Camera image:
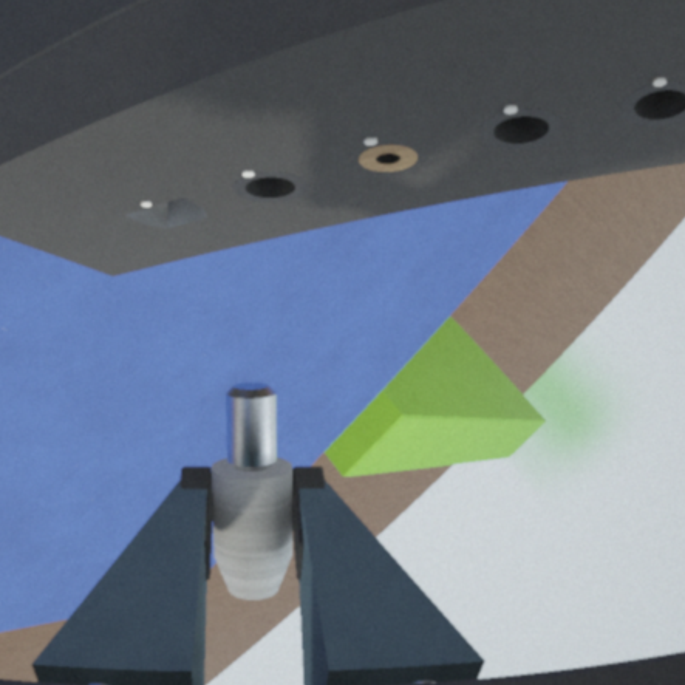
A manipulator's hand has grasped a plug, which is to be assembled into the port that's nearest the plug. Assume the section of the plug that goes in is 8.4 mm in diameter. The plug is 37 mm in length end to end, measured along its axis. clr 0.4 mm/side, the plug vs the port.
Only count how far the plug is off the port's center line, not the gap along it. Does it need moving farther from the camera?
Yes.
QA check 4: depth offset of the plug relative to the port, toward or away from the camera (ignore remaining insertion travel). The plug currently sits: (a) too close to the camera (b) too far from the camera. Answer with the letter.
a
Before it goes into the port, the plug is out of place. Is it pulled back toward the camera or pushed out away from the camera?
Pulled back
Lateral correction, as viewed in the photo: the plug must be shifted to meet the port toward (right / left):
Right
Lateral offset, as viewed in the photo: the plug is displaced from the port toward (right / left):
Left
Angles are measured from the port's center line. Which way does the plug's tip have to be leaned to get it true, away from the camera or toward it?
Away
